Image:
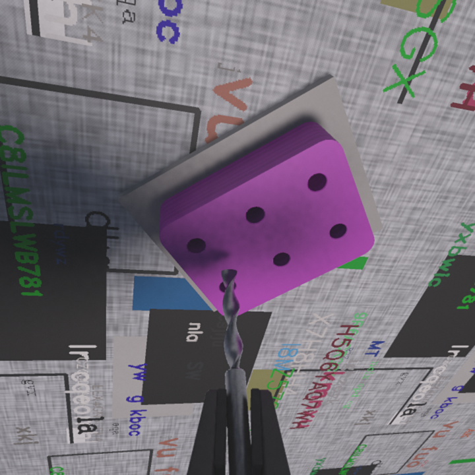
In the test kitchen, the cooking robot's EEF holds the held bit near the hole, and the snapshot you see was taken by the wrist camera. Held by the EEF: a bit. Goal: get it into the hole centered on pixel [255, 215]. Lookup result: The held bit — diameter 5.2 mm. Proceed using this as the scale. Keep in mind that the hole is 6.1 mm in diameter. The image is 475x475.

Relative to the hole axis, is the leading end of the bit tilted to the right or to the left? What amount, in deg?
right, 8°
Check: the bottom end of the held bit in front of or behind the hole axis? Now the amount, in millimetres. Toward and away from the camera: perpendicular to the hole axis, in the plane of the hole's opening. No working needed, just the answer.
behind, 13.5 mm
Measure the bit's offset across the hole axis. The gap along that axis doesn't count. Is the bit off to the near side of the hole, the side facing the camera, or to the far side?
far
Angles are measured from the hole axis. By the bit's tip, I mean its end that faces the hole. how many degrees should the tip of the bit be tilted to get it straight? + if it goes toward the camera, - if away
-8°
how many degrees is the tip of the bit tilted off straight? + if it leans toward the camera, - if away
+8°
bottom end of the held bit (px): (229, 271)
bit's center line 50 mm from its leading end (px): (239, 440)
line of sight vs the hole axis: 34°
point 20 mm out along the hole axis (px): (269, 253)
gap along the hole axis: 6.8 mm
